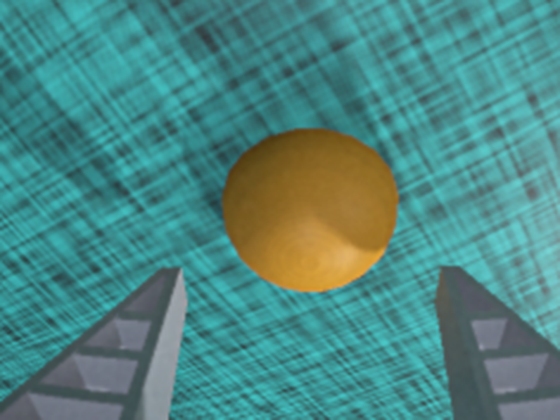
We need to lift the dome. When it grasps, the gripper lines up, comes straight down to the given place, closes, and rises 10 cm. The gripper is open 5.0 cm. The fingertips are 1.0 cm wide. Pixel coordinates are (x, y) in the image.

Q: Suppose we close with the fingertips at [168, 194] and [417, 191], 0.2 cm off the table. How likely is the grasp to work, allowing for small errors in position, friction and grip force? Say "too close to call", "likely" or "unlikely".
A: likely
